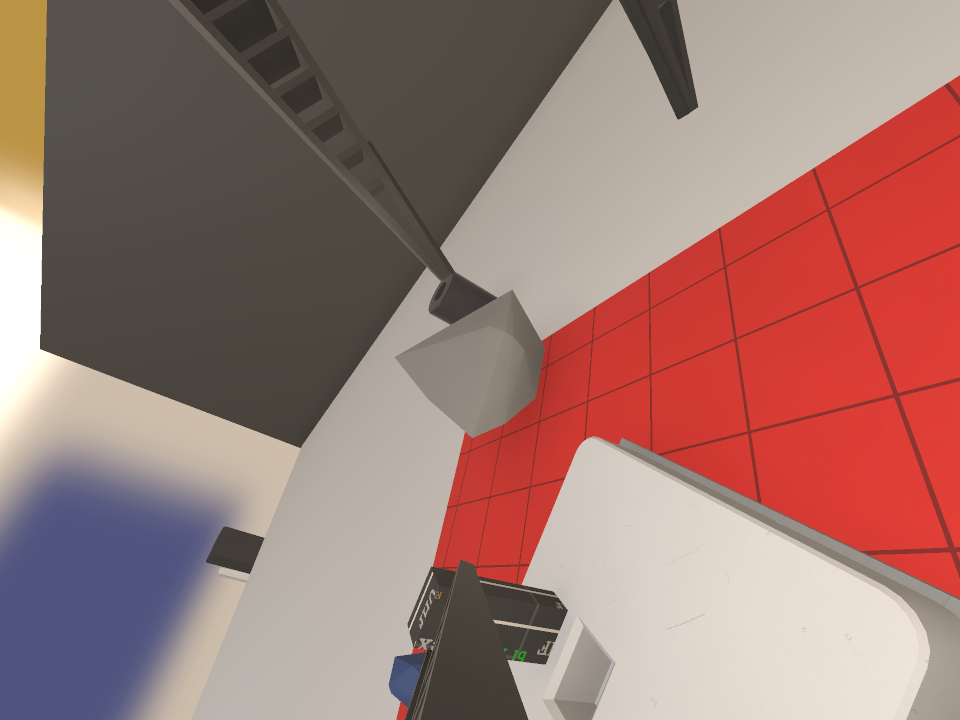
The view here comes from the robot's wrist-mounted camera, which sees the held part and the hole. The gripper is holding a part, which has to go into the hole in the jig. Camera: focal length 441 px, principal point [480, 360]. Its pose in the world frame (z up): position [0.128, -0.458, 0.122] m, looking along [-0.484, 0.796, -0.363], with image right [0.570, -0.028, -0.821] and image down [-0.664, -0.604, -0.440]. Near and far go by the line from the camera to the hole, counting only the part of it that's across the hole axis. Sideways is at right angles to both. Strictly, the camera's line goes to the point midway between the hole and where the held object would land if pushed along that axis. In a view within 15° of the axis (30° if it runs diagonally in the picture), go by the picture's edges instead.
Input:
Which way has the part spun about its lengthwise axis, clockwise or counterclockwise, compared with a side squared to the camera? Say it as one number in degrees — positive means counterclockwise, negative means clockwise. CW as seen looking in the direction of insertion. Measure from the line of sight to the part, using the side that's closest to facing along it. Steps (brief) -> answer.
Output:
Across its leading end, its midline runs from [539, 653] to [560, 600]
Square to the camera, that would run from [548, 661] to [551, 594]
So it's rolled about 32° clockwise
So: -32
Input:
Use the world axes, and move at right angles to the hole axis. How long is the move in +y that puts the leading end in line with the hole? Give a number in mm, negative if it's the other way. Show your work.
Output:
Move down in the image ≈ 12.2 mm, along [-0.36, -0.93, -0.08]
Move away from the camera ≈ -11.8 mm, along [-0.93, 0.37, -0.06]
y: 12.2 × -0.93 + -11.8 × 0.37 = -15.7 mm
So: -15.7
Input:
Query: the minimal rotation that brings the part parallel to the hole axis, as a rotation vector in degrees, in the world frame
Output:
[0, 0, 0]
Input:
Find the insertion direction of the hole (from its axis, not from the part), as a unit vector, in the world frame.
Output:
[0.08, 0.05, -1.00]
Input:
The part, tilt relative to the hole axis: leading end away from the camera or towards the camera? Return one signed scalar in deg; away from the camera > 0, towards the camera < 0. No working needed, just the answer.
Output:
0
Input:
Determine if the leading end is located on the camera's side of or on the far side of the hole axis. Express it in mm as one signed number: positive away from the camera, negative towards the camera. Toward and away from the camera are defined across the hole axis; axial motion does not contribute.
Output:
11.8
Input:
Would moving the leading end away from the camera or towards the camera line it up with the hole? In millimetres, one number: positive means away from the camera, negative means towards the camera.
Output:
-11.8
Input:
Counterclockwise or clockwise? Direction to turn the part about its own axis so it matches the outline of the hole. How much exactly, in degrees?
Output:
0°
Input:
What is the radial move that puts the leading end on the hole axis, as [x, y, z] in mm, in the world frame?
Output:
[6.5, -15.6, -0.3]
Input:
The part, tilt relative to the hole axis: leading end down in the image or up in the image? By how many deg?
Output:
0°
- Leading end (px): [549, 627]
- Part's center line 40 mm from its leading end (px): [429, 606]
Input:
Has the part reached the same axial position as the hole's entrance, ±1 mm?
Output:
Yes
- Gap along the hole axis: 0.2 mm
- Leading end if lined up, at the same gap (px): [575, 682]
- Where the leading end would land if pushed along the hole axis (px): [550, 627]
